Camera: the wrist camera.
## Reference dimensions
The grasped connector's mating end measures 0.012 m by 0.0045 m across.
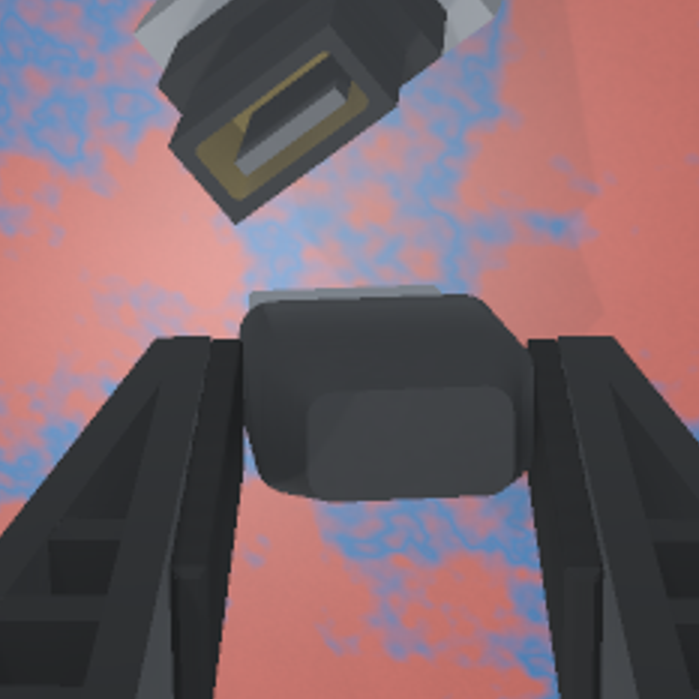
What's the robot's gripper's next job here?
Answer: Tilt the grasped connector's tail end 8° left and 15° to the far side, pivoting on its tip. Roll it 38° counterclockwise, as seen from its tail end. Shift the grasped connector 7 mm left and 3 mm to the near side. Then guide it straight in.
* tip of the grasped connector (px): [343, 321]
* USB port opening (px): [281, 127]
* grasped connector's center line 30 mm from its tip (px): [410, 443]
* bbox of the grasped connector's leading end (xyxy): [248, 283, 437, 360]
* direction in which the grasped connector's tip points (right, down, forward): [-0.08, -0.10, 0.99]
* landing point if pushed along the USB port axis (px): [366, 192]
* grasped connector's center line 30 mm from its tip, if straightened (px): [299, 566]
